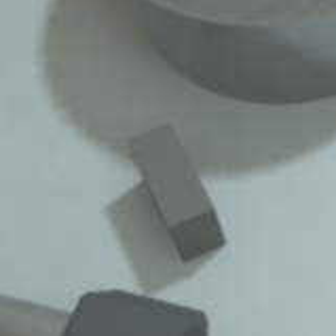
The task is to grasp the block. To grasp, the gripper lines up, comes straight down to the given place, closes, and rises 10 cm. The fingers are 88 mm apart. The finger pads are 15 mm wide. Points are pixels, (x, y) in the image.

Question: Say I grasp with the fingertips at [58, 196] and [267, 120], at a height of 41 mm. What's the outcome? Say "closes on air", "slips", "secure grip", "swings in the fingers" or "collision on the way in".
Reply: closes on air
